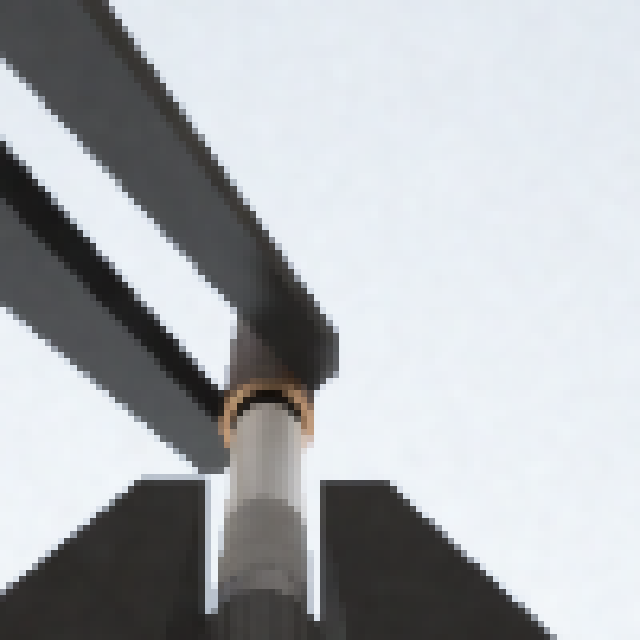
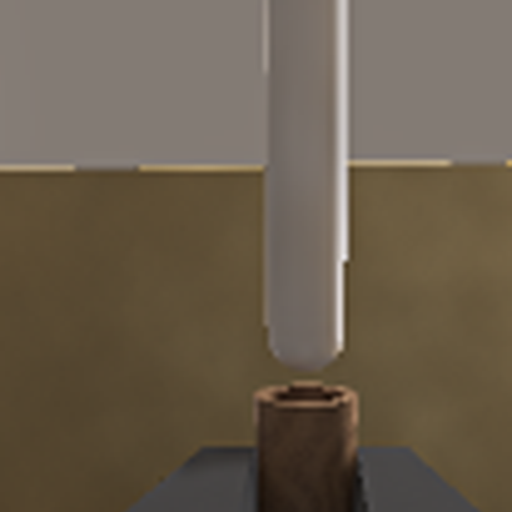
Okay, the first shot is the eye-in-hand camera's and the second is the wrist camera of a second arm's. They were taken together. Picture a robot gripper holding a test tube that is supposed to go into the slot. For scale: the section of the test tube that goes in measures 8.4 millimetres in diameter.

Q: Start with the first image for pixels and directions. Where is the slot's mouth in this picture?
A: (267,425)

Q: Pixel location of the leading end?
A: (267,430)

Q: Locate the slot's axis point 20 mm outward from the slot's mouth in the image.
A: (266,467)

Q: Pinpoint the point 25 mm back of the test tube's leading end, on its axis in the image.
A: (266,486)

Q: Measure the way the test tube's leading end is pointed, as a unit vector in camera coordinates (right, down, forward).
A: [-0.03, -0.31, 0.95]

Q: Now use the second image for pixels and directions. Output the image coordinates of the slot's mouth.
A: (305,394)

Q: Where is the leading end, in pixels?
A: (305,370)

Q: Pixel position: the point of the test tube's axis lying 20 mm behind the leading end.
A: (305,182)

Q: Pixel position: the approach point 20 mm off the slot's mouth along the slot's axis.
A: (305,208)

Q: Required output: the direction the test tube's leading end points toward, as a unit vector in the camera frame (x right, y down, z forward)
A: [0.00, 0.96, 0.29]

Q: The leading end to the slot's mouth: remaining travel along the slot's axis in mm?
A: 3 mm

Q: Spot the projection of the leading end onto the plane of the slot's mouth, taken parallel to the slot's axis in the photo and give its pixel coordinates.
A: (305,394)

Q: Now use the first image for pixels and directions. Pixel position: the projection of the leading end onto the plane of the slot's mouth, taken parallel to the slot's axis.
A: (267,425)

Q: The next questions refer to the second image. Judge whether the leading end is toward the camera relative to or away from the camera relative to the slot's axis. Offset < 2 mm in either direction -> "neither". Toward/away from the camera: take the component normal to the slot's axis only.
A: neither

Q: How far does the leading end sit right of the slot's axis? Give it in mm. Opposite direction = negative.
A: 0
